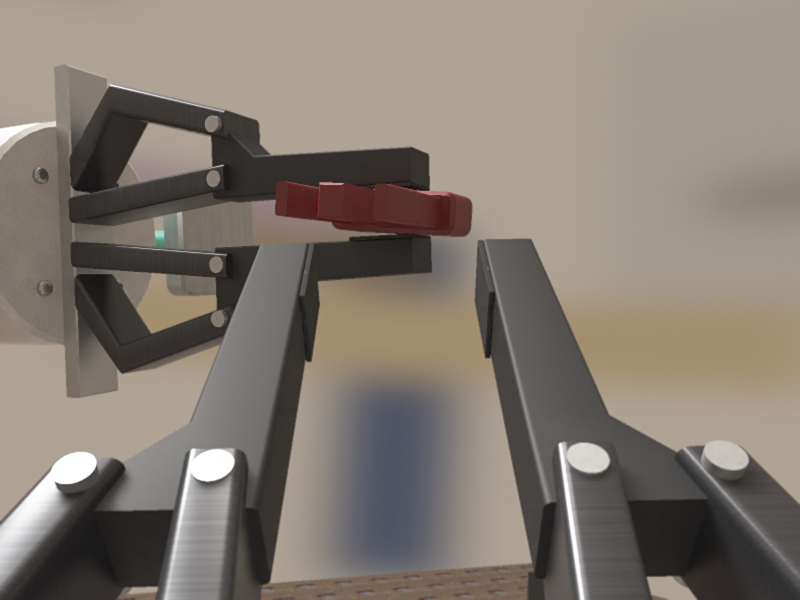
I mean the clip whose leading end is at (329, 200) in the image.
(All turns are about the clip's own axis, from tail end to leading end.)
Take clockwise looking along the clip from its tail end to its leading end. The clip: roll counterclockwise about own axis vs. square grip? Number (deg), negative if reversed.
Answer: 5.6
